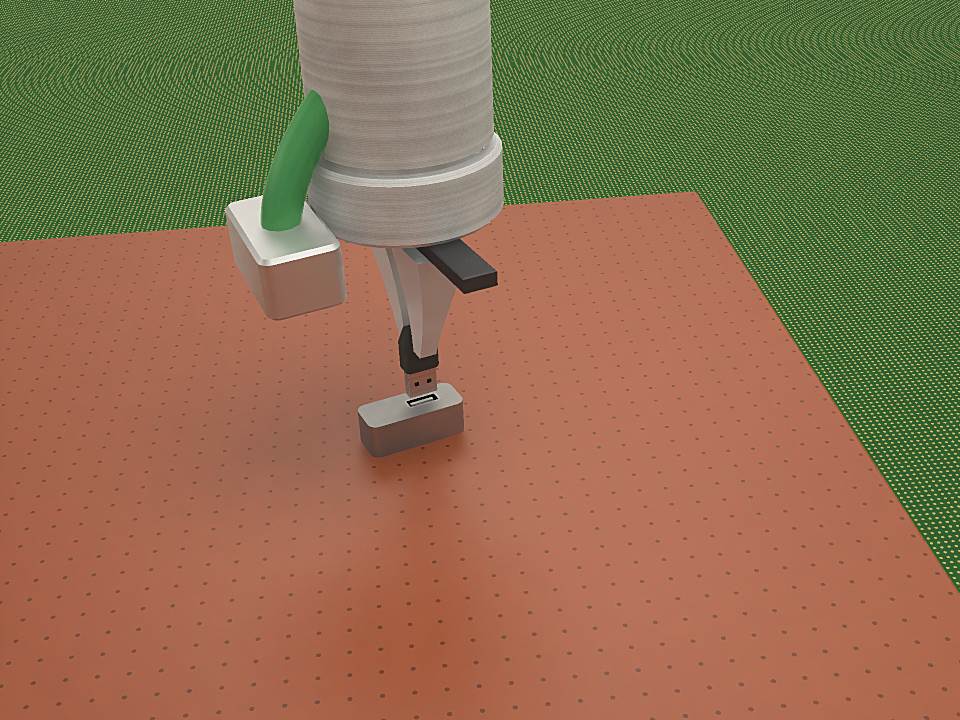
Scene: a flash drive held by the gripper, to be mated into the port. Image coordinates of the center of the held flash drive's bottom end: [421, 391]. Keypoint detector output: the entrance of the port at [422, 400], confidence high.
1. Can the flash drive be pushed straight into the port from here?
Yes. It's lined up and straight, so slide it straight in.
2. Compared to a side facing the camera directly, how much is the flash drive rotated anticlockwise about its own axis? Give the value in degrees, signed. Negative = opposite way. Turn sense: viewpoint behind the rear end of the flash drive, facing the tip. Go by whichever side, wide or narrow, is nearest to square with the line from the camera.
+21
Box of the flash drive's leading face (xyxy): [405, 385, 437, 398]
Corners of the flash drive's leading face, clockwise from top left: [405, 393], [433, 385], [437, 390], [410, 398]
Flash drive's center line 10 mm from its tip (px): [420, 370]
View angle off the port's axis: 57 deg
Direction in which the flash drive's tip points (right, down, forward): [0.04, 0.86, 0.52]
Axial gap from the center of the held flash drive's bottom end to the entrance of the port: 4.0 mm
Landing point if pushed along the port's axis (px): [422, 400]
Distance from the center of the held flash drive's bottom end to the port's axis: 0.0 mm
